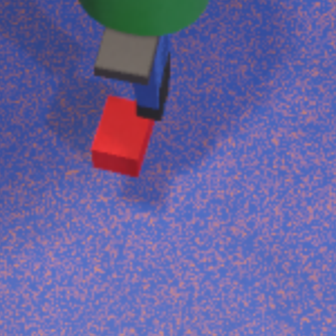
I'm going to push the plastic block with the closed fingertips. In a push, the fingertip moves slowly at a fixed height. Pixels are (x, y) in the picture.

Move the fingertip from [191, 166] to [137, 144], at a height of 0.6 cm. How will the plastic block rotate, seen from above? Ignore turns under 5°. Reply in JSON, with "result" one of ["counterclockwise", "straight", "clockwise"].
{"result": "straight"}
